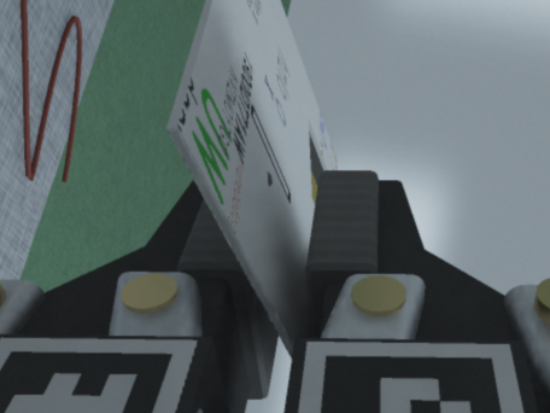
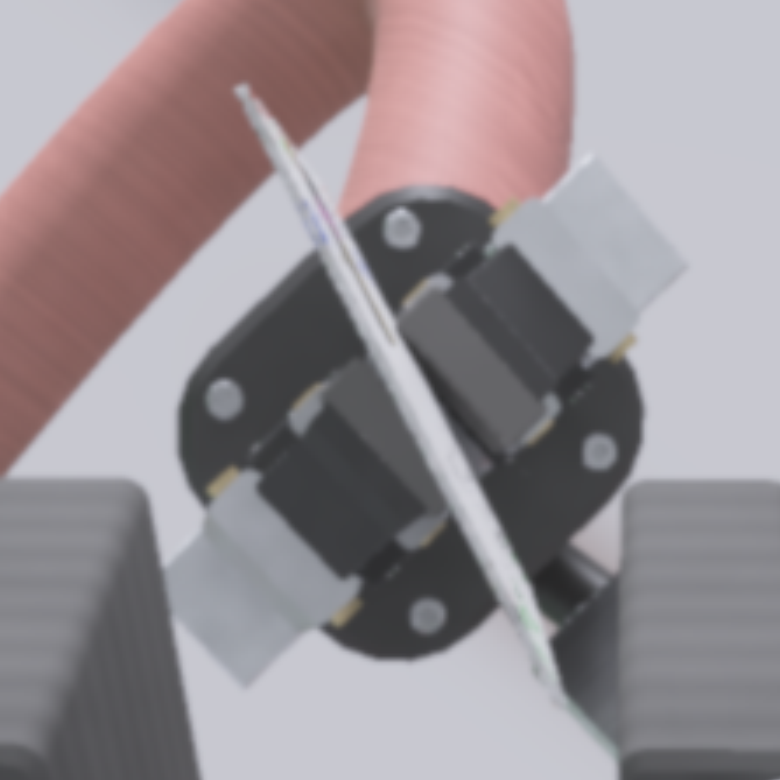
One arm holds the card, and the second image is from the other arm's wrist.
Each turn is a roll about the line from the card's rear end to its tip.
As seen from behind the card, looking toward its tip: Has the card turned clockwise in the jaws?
no

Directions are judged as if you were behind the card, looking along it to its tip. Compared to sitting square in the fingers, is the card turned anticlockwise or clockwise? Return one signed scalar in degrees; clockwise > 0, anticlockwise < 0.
-15.4
